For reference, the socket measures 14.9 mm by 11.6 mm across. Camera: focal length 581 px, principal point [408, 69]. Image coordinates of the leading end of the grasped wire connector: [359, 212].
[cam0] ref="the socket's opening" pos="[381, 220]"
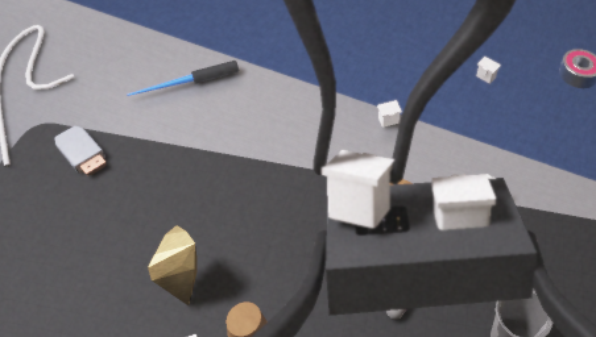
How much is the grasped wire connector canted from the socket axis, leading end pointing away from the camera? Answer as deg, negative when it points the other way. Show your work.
If it were straight, the grasped wire connector would be seen about 52° from end-on
It's seen about 57° from end-on
Its rear end leans 57 - 52 = 5° away from the camera, so its leading end points toward the camera
Answer: -5

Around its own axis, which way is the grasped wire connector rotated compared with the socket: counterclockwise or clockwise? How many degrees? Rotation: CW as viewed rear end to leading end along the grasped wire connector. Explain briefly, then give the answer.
Across its leading end, its midline runs from [336, 207] to [383, 218]
Matched to the socket, that would run from [333, 214] to [385, 211]
So it's rolled about 27° clockwise
Answer: 27 degrees clockwise

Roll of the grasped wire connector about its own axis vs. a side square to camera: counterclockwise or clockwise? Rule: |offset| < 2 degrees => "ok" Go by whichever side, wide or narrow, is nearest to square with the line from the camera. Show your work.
Across its leading end, its midline runs from [336, 207] to [383, 218]
Square to the camera, that would run from [333, 213] to [385, 211]
So it's rolled about 26° clockwise
Answer: Clockwise

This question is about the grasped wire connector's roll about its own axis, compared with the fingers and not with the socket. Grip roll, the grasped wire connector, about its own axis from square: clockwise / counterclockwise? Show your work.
Across its leading end, its midline runs from [336, 207] to [383, 218]
Square in the fingers, that would run from [333, 214] to [385, 211]
So it's rolled about 28° clockwise
Answer: Clockwise

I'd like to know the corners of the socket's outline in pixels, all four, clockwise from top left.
[354, 208], [405, 205], [410, 232], [355, 236]

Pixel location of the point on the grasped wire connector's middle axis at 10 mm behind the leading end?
[359, 180]

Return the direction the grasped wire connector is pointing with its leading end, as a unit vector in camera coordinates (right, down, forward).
[-0.01, 0.95, 0.32]

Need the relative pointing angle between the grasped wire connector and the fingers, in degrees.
11

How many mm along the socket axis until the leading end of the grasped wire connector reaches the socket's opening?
3.1 mm

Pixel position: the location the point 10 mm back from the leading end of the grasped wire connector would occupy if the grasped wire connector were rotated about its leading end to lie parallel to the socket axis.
[358, 182]

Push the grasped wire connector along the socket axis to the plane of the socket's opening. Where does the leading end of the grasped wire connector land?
[360, 222]
